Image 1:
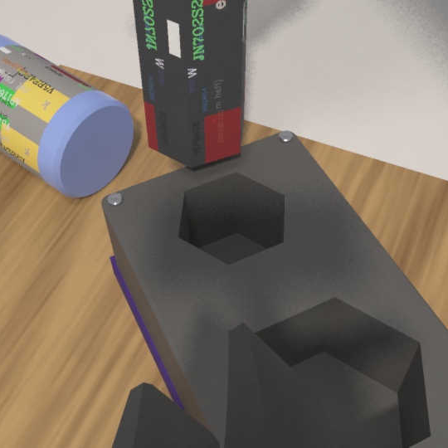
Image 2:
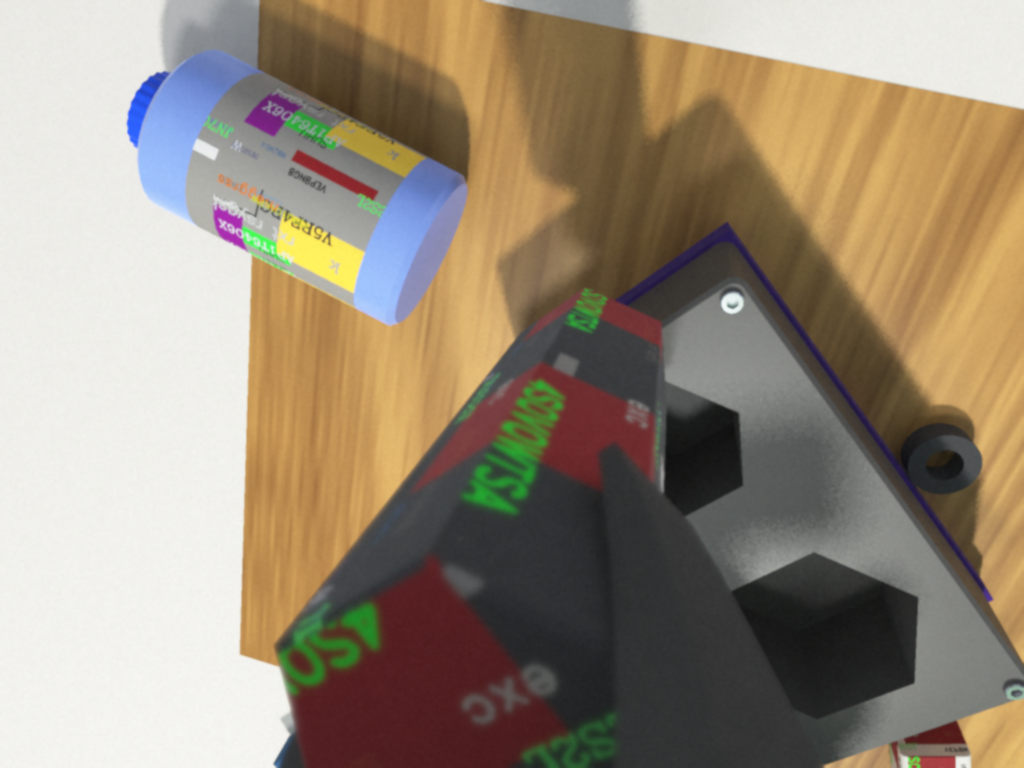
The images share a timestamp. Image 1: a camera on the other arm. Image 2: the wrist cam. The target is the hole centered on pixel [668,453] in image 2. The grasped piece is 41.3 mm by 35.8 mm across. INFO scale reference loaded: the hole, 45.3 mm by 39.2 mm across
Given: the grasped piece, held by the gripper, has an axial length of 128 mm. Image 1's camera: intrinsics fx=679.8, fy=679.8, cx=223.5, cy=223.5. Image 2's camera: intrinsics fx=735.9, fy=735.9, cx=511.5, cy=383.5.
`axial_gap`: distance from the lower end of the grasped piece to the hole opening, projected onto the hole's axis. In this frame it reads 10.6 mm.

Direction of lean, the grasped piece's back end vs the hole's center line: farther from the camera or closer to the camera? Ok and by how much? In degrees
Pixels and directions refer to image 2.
5° closer
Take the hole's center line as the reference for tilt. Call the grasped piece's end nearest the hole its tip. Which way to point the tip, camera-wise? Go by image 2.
Toward the camera.
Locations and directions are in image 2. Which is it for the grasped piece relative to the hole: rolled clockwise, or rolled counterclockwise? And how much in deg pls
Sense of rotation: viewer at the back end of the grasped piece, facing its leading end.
1° clockwise
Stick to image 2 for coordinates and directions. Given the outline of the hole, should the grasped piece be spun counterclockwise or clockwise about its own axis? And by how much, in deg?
1° counterclockwise
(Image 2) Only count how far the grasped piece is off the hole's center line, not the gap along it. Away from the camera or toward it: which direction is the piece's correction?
Away from the camera.
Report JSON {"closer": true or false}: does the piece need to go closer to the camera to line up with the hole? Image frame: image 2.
{"closer": false}
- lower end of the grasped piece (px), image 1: (197, 134)
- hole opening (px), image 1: (232, 215)
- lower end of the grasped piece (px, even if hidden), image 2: (593, 365)
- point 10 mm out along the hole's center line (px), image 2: (667, 471)
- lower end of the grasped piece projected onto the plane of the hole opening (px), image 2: (597, 351)
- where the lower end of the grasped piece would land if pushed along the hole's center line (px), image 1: (198, 152)
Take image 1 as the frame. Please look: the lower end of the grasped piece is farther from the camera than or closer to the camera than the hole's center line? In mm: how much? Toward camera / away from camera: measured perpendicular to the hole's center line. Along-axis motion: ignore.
33.9 mm farther
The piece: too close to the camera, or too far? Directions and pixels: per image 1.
Too far
